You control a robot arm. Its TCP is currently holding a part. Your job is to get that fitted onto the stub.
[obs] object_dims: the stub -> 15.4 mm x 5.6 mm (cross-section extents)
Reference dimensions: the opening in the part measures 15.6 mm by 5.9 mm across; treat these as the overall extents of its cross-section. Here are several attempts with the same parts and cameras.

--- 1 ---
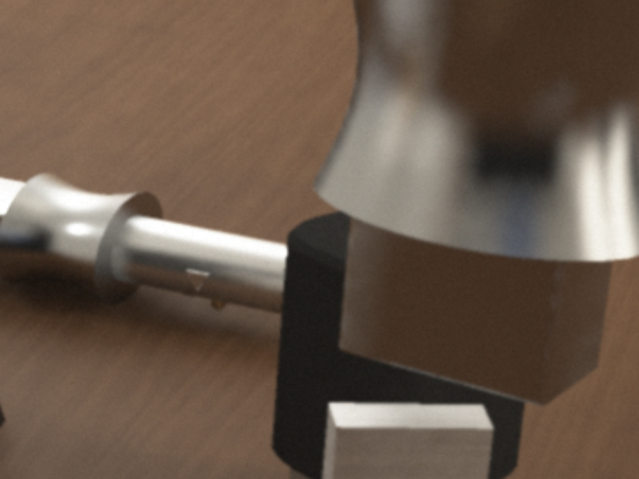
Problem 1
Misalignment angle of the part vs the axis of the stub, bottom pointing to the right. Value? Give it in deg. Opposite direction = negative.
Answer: 0
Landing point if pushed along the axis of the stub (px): (461, 415)

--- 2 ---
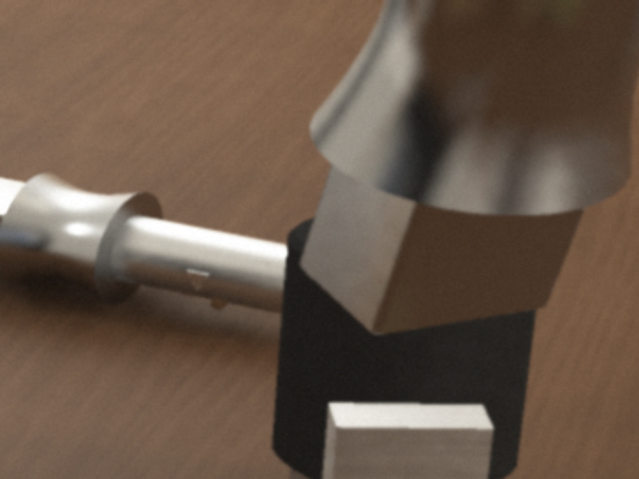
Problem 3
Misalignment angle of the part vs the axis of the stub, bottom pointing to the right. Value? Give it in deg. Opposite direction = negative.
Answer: -12
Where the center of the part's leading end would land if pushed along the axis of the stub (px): (410, 415)

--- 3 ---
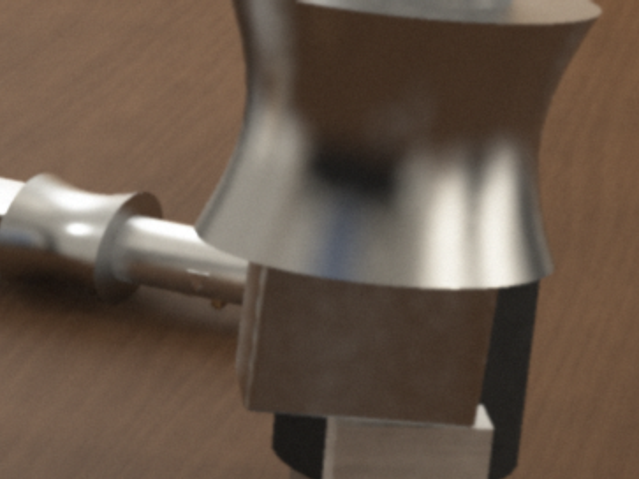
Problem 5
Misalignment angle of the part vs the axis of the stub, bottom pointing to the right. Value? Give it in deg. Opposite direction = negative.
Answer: -3
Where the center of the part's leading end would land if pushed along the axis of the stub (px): (350, 415)

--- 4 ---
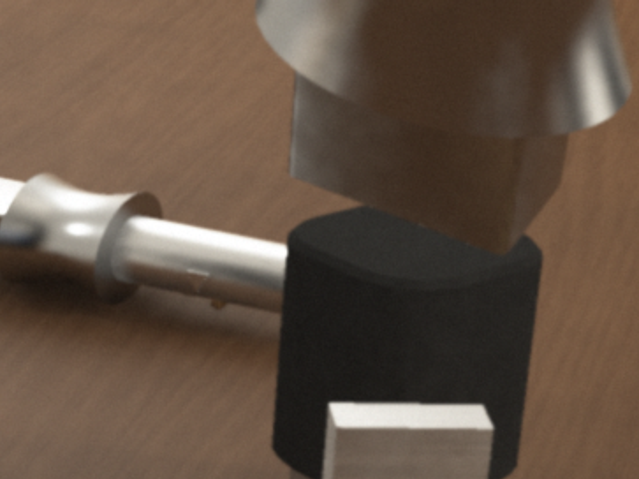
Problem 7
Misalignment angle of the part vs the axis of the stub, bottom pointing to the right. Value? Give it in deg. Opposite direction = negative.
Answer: -1
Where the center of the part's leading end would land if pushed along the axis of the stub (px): (398, 428)

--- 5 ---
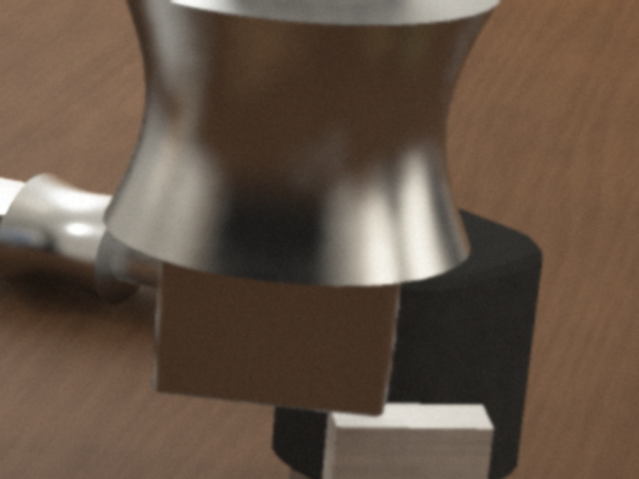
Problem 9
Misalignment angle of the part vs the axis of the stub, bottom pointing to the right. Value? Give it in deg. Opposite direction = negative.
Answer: -1
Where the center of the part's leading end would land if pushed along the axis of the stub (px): (270, 410)

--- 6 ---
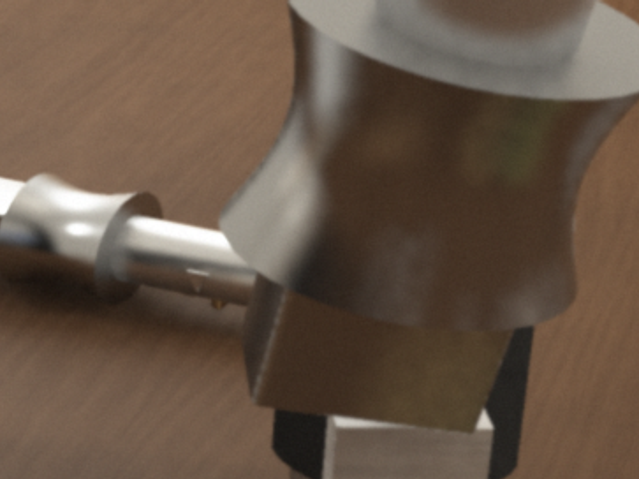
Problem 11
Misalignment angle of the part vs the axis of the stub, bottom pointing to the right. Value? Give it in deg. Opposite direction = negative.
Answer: -11
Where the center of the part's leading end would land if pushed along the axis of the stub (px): (352, 415)

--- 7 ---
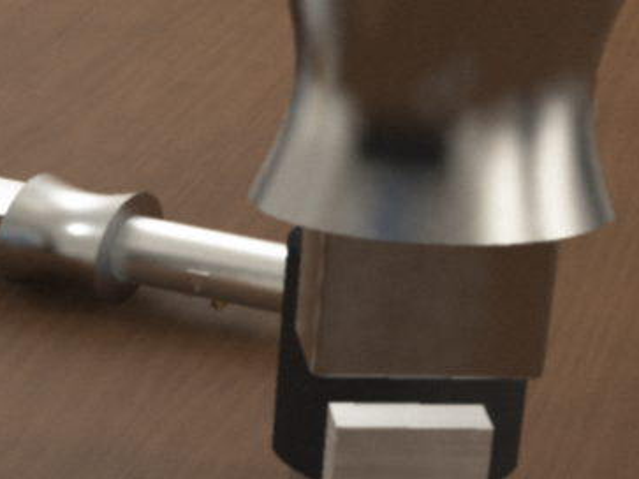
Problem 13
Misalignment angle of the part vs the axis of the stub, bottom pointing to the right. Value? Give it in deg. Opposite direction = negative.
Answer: 0
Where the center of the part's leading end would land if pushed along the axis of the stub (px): (410, 415)

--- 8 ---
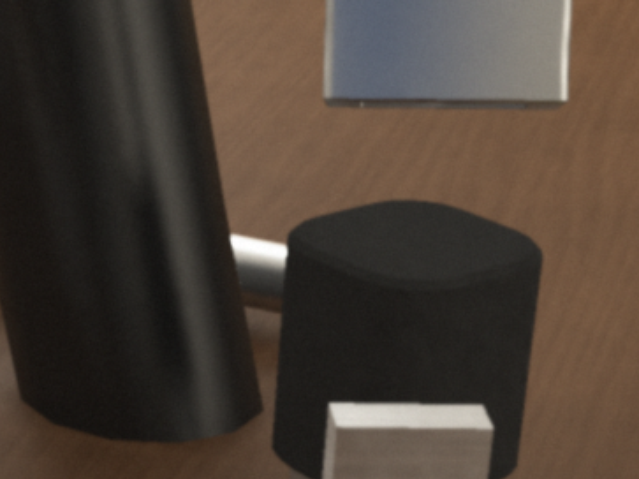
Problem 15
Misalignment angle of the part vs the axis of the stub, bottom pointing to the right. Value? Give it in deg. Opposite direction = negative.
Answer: 4
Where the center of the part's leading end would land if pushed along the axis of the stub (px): (413, 397)
